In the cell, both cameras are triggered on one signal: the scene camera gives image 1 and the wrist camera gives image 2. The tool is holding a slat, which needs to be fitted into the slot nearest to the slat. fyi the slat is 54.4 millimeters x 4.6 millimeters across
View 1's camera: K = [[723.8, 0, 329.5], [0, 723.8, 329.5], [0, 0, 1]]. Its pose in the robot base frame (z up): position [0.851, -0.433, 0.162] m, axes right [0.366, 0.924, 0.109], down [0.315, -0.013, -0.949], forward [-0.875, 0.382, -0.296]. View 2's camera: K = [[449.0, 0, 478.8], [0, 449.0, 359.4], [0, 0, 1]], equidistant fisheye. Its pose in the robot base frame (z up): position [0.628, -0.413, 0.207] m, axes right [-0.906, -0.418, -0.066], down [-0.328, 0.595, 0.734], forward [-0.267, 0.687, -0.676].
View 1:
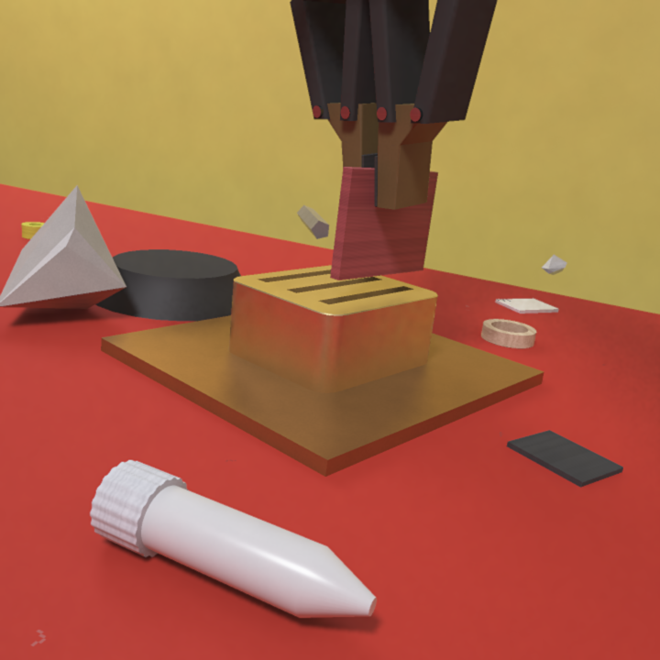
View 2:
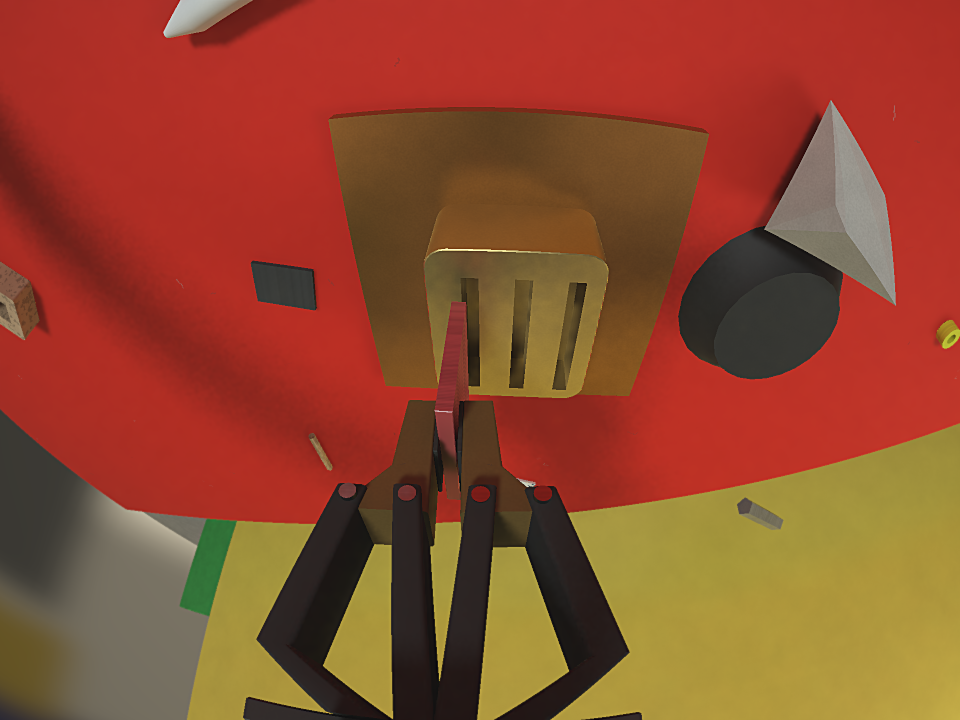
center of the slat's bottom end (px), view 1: (379, 274)
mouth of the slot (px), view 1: (369, 294)
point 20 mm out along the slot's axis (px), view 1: (375, 247)
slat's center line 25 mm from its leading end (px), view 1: (387, 213)
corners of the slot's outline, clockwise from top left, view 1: (317, 300), (404, 285), (414, 289), (328, 304)
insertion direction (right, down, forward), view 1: [-0.11, 0.95, 0.30]
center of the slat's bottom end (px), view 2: (461, 359)
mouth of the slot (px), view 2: (471, 338)
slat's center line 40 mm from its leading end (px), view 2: (450, 456)
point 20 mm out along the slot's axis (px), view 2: (466, 379)
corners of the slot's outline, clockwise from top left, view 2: (460, 277), (478, 278), (480, 386), (465, 386)
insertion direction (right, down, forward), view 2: [0.07, -0.73, 0.68]
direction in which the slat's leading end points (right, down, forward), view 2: [0.06, -0.74, 0.67]
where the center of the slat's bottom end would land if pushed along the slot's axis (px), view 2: (463, 340)
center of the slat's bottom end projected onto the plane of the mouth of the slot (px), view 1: (376, 296)
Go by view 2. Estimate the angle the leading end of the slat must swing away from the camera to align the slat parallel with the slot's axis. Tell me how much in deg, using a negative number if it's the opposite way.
1
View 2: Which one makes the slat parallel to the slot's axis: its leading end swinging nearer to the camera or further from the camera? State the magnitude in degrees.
further, 1°
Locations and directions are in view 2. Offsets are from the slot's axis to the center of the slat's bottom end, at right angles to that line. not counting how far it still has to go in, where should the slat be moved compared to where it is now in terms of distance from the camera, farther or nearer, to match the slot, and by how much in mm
nearer, 1.6 mm
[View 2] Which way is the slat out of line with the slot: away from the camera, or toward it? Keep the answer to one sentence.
It is out of line away from the camera.
